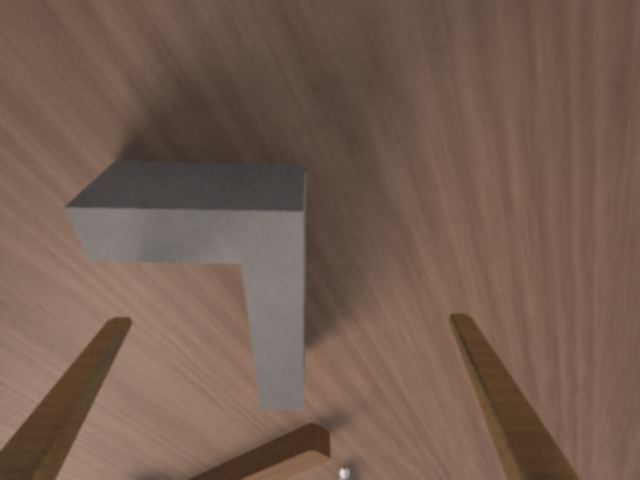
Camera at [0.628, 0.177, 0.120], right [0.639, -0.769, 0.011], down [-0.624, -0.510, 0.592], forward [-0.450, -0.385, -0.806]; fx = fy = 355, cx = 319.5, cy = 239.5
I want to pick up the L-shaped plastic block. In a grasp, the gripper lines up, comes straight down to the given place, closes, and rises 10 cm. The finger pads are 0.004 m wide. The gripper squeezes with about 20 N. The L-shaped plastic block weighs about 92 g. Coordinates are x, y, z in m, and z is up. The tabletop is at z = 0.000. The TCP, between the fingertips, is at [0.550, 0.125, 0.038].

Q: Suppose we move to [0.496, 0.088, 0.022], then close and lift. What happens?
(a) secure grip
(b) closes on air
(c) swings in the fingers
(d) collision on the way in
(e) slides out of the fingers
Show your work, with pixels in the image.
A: Open fingertips: [175, 383] and [397, 381]
Their height above the table: 0.022 m
Way in: clear.
The fingers overlap it by 0.011 m from their tips.
Width at the pads: 0.019 m
Once gripped, the pads press on it head-on.
Weight: about 92 g
Center of mass: [252, 278], 0.064 m horizontally from the middle of where it's gripped
The pads can hold that.
Answer: a
